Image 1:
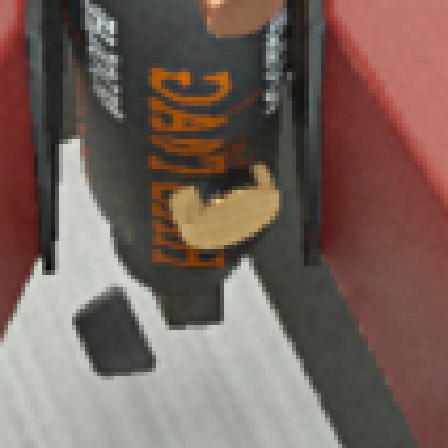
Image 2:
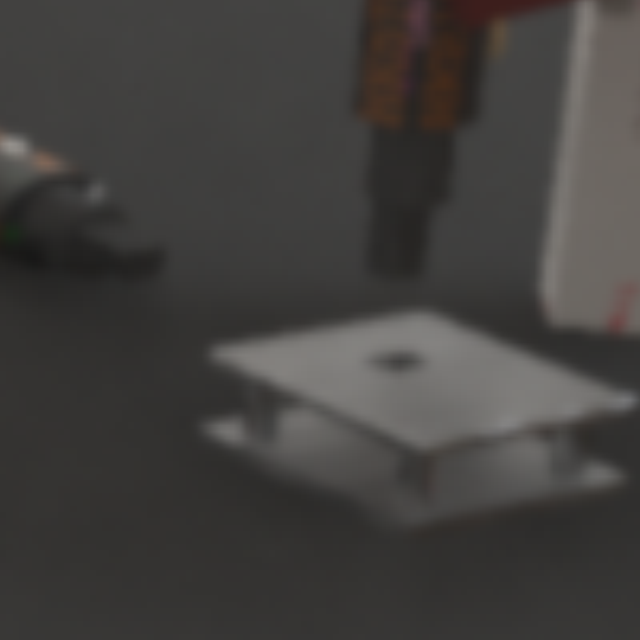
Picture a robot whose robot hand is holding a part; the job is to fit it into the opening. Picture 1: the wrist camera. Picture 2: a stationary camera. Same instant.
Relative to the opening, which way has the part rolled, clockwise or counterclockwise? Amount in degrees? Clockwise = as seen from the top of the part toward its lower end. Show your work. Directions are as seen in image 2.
Across its lower end, its midline runs from (373, 276) to (419, 269)
Matched to the opening, that would run from (374, 277) to (418, 269)
So it's rolled about 2° clockwise
Answer: 2° clockwise

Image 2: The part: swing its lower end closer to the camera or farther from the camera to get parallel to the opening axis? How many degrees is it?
0°

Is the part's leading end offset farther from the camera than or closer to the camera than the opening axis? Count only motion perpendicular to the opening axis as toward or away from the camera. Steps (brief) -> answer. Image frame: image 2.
Image 2: lower end at (396, 273), opening at (397, 361)
Image 1: lower end at (181, 292), opening at (111, 335)
Let g be the gap along the axis, d the offset away from image 2's camera, and s the offset to the right in image 2
s ≈ -1.6 mm
In image 2 it looks 11.6 mm out along the axis: 0.95 g + 0.31 d = 11.6
In image 1 it looks 6.2 mm across the axis (right is positive): 0.88 d - 0.47 s = 6.2
Solving: g = 10.2 mm, d = 6.2 mm
Answer: Farther
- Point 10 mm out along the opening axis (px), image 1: (107, 284)
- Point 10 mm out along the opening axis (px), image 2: (406, 289)
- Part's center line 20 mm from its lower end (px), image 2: (414, 128)
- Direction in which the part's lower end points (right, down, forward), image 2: [-0.10, 0.93, 0.34]
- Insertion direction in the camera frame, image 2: [-0.10, 0.93, 0.34]
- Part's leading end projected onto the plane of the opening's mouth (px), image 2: (387, 345)
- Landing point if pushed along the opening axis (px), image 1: (182, 345)

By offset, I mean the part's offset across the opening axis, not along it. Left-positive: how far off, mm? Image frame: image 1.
-6.2 mm

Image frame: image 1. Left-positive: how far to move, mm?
6.2 mm
